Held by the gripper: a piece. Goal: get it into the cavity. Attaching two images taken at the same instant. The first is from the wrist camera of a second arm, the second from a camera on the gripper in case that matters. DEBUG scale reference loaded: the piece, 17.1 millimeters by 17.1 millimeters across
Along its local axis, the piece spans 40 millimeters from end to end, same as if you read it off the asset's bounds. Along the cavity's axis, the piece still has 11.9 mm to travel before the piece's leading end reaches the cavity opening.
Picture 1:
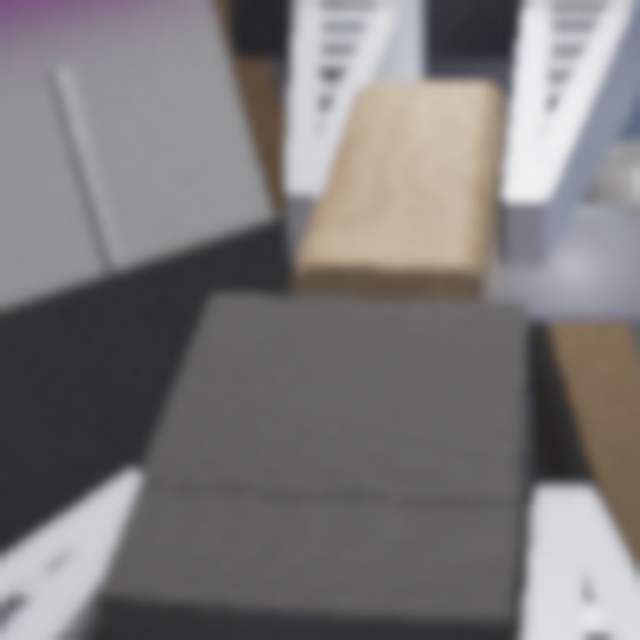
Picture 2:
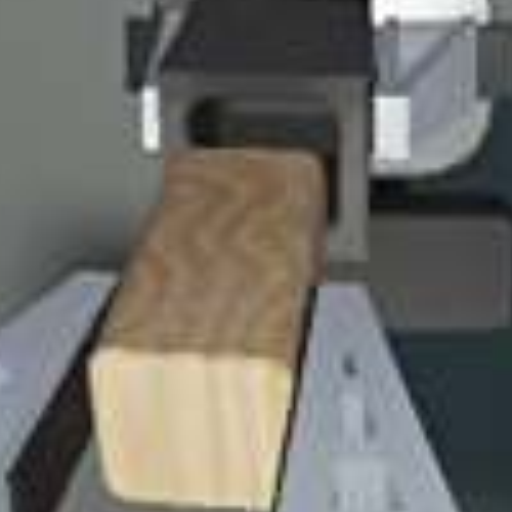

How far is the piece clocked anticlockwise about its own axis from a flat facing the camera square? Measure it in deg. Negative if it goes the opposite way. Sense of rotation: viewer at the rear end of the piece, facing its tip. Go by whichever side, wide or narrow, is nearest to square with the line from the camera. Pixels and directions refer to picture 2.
14
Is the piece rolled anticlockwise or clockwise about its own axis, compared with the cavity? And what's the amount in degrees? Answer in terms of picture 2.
0°
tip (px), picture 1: (390, 346)
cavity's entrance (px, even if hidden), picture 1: (378, 424)
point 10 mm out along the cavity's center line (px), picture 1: (391, 356)
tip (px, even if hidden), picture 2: (248, 214)
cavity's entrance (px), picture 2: (262, 169)
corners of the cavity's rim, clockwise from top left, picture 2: (184, 99), (336, 104), (337, 235), (192, 230)
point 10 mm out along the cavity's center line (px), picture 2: (252, 208)
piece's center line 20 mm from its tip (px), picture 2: (224, 311)
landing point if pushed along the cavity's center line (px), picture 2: (260, 168)
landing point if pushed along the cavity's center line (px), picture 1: (375, 426)
